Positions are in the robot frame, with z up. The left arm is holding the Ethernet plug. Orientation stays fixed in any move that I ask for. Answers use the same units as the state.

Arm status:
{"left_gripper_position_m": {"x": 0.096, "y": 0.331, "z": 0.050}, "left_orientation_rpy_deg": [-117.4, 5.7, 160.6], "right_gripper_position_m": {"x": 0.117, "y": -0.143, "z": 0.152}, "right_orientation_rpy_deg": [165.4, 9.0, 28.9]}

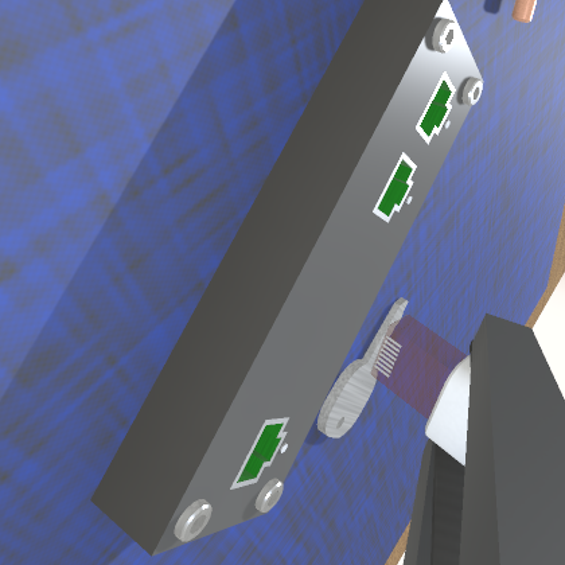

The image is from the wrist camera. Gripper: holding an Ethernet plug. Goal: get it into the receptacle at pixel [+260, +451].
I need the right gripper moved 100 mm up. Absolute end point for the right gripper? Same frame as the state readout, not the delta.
{"x": 0.117, "y": -0.143, "z": 0.252}
